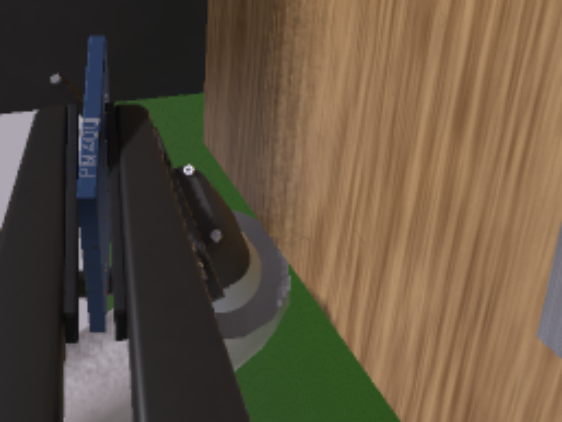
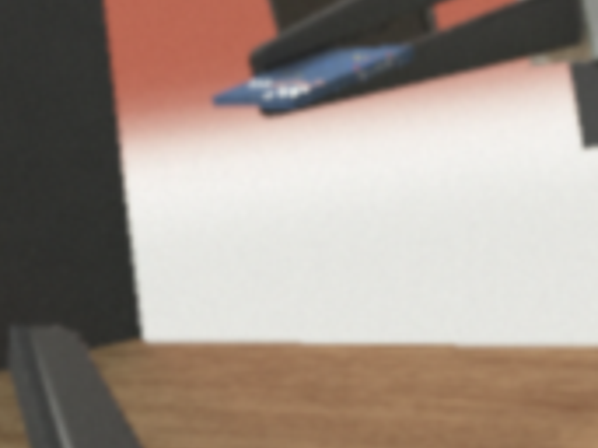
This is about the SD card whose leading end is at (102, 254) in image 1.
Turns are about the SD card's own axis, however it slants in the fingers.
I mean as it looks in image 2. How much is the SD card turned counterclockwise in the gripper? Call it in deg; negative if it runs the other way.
4
